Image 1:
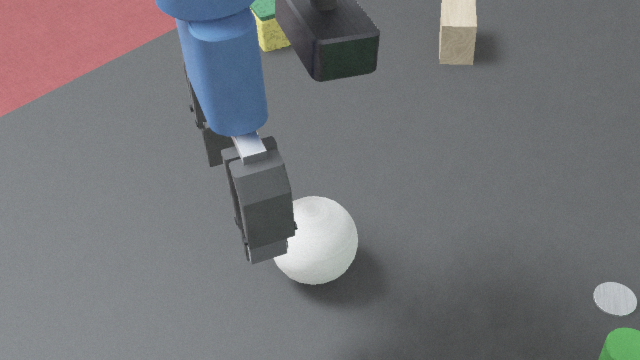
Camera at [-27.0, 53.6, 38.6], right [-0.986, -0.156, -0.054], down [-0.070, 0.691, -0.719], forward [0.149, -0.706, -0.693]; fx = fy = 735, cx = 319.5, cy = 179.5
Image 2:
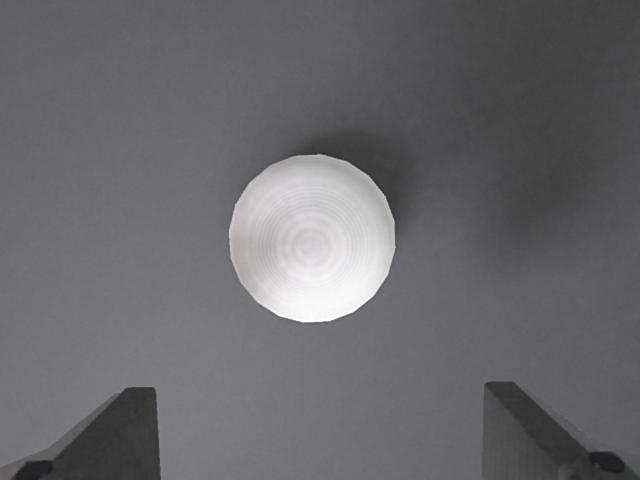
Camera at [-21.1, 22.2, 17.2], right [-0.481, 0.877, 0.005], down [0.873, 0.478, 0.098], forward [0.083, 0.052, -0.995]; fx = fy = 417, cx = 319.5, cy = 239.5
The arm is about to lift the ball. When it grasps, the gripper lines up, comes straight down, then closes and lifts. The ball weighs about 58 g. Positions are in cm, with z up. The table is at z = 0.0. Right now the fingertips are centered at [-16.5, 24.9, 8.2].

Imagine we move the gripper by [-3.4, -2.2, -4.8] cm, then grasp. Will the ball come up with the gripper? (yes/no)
yes

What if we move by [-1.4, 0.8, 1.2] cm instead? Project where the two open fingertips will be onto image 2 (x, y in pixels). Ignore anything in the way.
[204, 425] and [575, 419]
